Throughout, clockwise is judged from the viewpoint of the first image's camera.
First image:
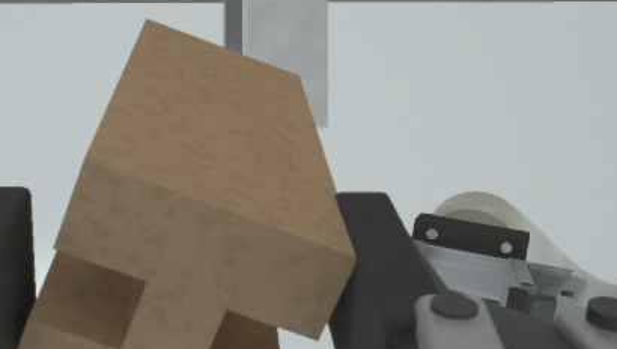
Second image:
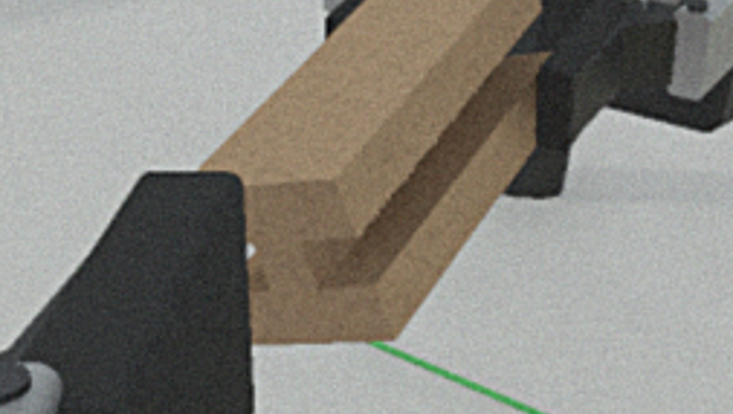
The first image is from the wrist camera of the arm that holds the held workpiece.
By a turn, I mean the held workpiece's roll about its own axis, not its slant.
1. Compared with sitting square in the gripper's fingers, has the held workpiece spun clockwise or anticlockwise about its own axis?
clockwise

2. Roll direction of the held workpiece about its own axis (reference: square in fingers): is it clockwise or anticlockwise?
clockwise
